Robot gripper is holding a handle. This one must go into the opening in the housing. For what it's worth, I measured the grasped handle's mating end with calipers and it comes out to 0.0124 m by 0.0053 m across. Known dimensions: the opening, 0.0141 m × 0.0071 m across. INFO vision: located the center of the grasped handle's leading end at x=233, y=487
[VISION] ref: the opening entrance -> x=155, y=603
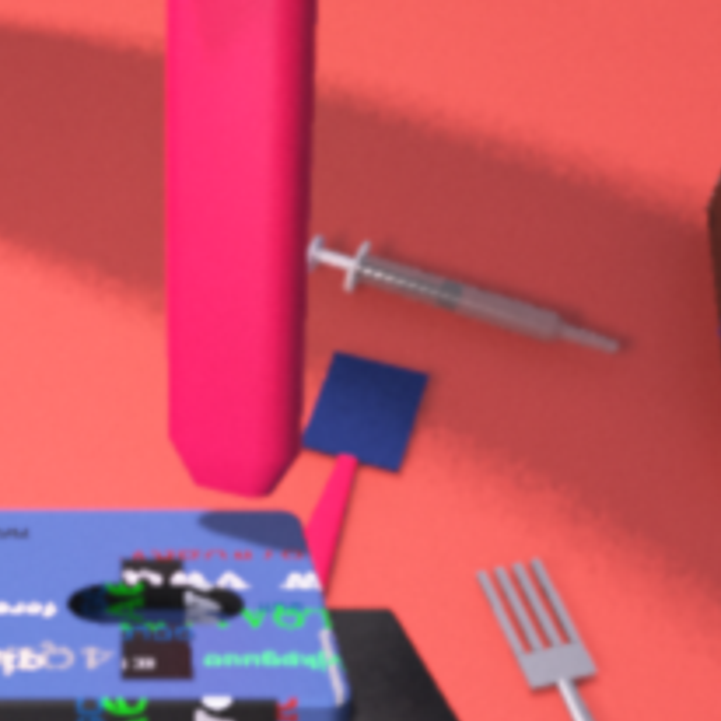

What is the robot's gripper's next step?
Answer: Roll the handle 36 deg counterclockwise, as seen from its back end. Move the handle 6.1 mm left and 12.7 mm toward the camera. Then slide it straight in.
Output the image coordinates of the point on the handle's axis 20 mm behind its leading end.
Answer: x=236, y=253
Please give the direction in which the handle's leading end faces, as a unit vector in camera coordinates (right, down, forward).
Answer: [0.02, 0.92, 0.39]
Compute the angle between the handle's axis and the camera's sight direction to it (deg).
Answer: 69 deg
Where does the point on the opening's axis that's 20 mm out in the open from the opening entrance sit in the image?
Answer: x=158, y=360
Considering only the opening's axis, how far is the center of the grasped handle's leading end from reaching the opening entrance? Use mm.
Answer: 4.8 mm
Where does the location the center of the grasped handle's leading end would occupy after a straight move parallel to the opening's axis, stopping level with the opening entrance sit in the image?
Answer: x=231, y=537
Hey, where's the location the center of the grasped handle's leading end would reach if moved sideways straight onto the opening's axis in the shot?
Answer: x=156, y=548
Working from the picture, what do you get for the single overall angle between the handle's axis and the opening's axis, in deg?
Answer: 2 deg
